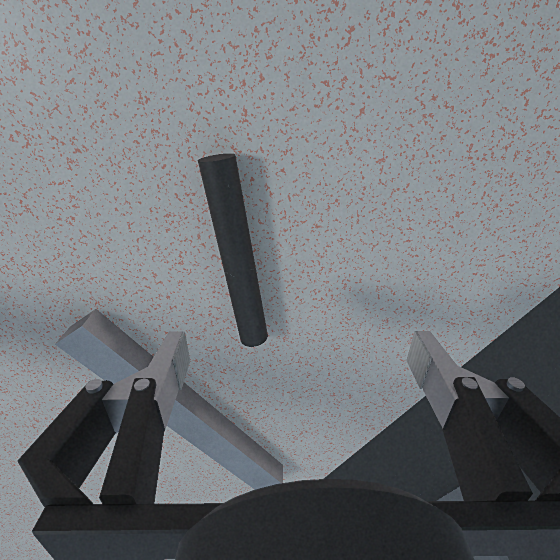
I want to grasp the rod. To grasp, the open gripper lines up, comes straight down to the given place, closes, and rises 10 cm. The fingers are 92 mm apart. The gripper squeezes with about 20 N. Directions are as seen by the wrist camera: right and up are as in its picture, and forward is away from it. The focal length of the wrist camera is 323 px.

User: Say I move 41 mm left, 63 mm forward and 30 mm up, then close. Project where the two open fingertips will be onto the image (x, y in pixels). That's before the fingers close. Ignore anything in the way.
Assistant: [150, 276] and [301, 276]

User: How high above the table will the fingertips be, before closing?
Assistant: 9 mm

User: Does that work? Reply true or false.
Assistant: true
